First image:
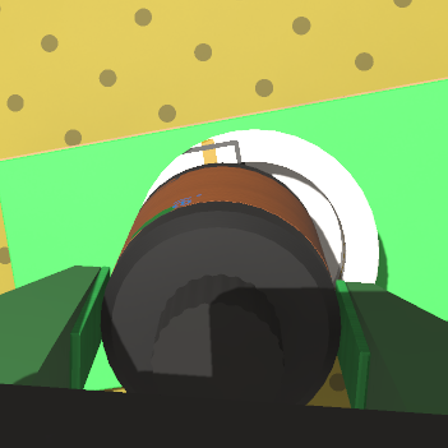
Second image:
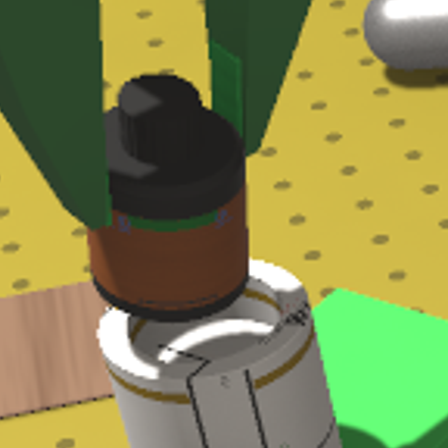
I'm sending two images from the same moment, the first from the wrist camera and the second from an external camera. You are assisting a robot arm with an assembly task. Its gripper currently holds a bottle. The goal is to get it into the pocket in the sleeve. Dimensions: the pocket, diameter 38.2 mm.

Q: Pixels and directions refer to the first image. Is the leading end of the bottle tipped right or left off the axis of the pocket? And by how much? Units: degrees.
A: 3° left
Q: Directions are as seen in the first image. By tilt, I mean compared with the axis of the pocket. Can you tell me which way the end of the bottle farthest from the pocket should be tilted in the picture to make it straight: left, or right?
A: Left
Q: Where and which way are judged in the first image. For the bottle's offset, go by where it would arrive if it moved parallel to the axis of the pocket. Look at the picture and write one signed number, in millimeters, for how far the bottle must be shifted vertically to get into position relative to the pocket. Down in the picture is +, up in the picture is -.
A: +1.2 mm
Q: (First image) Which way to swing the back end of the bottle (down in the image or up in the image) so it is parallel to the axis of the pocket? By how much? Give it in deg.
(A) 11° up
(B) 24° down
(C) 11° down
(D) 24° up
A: A
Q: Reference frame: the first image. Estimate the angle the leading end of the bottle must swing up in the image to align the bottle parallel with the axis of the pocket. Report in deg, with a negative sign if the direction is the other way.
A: -11
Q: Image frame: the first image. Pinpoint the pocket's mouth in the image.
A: (254, 251)
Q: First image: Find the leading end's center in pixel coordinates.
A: (223, 252)
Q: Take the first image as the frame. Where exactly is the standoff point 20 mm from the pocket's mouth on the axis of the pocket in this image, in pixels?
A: (250, 262)
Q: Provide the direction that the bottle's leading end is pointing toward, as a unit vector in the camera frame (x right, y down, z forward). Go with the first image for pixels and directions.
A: [0.08, -0.22, 0.97]
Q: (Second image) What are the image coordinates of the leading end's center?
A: (171, 278)
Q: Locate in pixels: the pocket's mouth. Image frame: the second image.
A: (204, 316)
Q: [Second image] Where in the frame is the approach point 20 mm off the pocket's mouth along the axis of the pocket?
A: (186, 247)
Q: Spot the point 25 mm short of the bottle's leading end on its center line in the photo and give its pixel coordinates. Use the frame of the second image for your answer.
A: (165, 194)
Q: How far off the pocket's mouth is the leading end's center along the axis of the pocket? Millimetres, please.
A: 13.9 mm
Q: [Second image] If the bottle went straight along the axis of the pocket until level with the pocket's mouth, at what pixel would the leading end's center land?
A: (183, 325)
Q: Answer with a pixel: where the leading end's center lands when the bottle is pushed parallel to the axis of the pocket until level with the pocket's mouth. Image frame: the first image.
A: (227, 246)
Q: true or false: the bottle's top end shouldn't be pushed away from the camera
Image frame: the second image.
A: false
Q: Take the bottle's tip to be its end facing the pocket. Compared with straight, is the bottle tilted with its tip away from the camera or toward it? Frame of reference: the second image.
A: It's tilted with its tip away from the camera.
